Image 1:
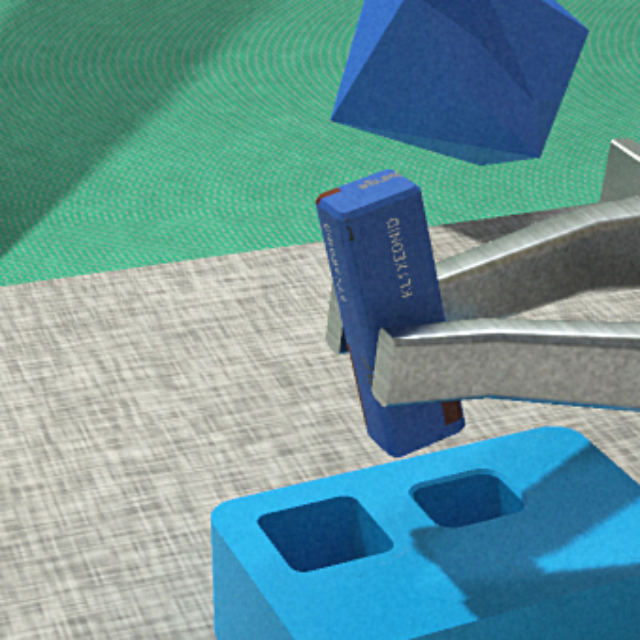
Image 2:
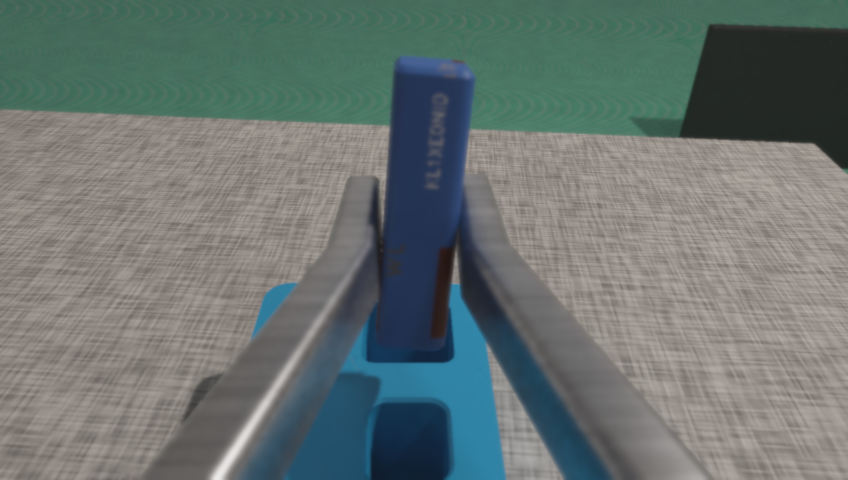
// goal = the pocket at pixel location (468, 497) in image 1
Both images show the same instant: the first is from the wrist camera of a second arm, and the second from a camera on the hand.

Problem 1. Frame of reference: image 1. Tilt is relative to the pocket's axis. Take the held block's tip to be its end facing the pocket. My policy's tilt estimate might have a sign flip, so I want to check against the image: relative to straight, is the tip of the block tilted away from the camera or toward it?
The tip is tilted away from the camera.

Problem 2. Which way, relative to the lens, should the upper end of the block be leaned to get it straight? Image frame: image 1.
Away from the lens

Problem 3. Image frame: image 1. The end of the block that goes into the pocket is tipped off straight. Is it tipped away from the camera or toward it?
away

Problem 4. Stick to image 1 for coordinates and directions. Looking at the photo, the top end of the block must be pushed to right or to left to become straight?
right

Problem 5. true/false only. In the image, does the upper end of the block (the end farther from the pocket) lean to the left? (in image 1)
true

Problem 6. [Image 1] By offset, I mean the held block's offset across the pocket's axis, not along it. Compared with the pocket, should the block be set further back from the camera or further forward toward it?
Further back

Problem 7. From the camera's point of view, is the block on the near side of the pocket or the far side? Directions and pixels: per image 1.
The near side.

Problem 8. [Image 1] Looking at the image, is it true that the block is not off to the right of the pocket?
Yes

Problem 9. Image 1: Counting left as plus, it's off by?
11 mm

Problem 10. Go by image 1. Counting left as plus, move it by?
-11 mm
